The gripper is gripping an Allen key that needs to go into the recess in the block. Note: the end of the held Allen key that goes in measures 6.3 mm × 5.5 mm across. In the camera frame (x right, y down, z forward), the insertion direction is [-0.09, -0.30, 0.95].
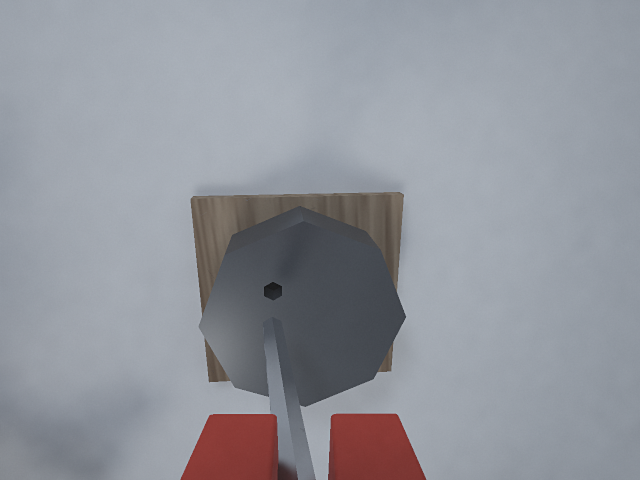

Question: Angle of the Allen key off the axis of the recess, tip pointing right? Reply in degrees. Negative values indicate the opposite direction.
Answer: -4

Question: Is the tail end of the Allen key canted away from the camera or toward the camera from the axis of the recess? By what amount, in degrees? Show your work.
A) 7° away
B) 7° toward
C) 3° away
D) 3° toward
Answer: If it were straight, the Allen key would be seen about 31° from end-on
It's seen about 24° from end-on
Its tail end leans 31 - 24 = 7° toward the camera, so its tip points away from the camera
Answer: B

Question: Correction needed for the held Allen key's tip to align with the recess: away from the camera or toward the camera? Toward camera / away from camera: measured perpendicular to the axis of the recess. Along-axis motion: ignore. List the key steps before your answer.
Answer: Tip at (272, 326), recess at (273, 291)
Gap along the axis ≈ 14.2 mm
Pushed straight in, it lands at (272, 303)
Its miss has a component of 12.6 px away from the camera
Scale that way ≈ 2.75 px/mm
Offset = 12.6 / 2.75 = 4.6 mm
Answer: Toward
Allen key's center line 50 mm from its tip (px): (290, 447)
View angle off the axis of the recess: 26°
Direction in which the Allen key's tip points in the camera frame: [-0.16, -0.18, 0.97]
